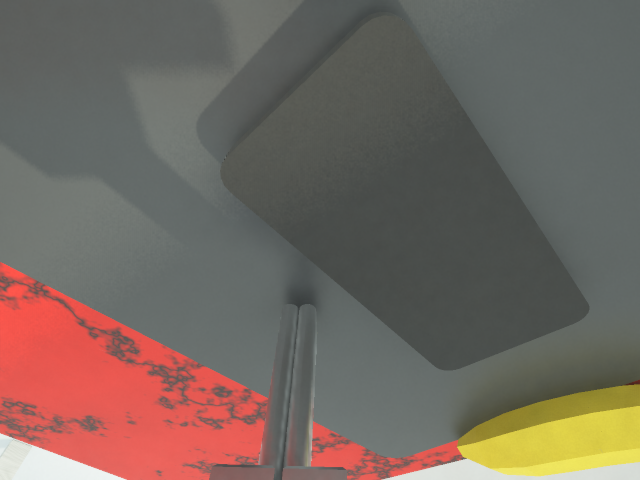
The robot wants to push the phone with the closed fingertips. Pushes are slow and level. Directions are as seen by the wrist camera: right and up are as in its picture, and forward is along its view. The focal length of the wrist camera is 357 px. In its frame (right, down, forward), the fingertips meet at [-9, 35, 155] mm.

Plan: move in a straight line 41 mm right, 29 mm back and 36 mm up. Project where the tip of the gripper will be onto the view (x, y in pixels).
[411, 236]

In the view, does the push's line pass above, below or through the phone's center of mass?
Above it

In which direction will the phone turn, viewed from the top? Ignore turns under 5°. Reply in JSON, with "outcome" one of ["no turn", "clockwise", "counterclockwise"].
{"outcome": "clockwise"}

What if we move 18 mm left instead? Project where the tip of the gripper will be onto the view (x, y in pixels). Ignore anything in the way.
[259, 319]
